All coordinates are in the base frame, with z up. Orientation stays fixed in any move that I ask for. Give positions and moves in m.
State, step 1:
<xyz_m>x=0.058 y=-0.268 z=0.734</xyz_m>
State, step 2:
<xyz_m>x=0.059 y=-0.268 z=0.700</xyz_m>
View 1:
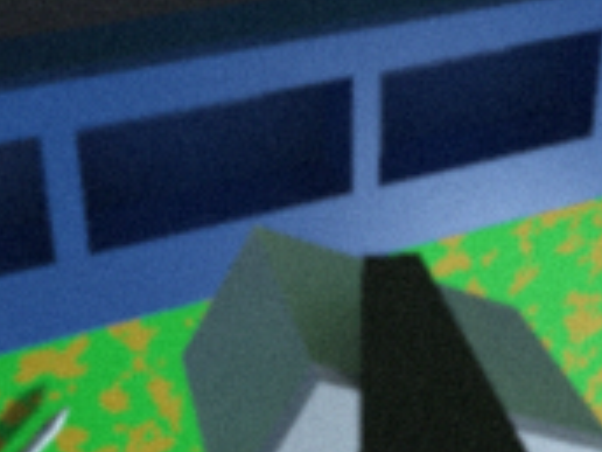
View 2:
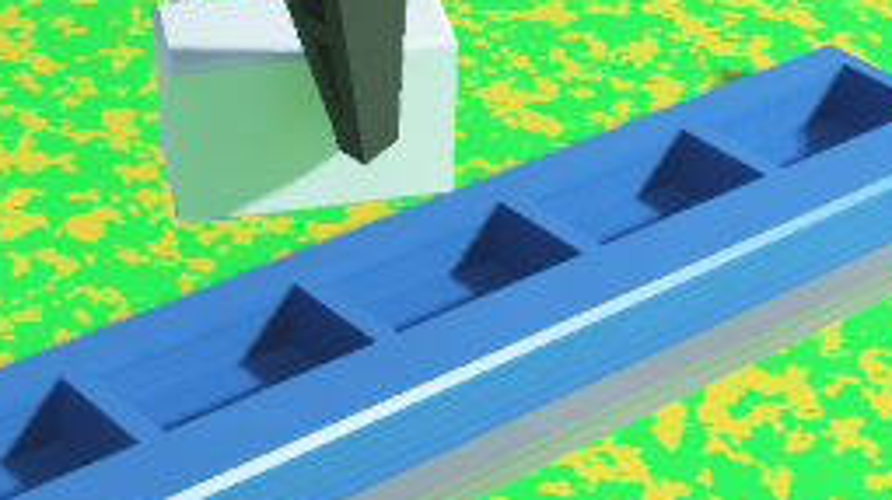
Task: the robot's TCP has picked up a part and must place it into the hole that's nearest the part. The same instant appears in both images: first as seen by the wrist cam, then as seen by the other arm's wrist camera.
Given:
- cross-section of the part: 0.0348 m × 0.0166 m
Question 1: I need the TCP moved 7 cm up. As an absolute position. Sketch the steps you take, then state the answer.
Now at x=0.059 y=-0.268 z=0.700
Move by x=0.000 y=0.000 z=0.070
x: 0.059 + 0.000 = 0.059
y: -0.268 + 0.000 = -0.268
z: 0.700 + 0.070 = 0.770
Answer: x=0.059 y=-0.268 z=0.770
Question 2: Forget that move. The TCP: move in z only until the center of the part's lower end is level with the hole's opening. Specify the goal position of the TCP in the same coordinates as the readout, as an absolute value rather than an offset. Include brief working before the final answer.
Now at x=0.059 y=-0.268 z=0.700
Move by x=0.000 y=0.000 z=-0.028
x: 0.059 + 0.000 = 0.059
y: -0.268 + 0.000 = -0.268
z: 0.700 - 0.028 = 0.672
Answer: x=0.059 y=-0.268 z=0.672
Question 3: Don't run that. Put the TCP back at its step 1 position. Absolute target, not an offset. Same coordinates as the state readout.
x=0.058 y=-0.268 z=0.734
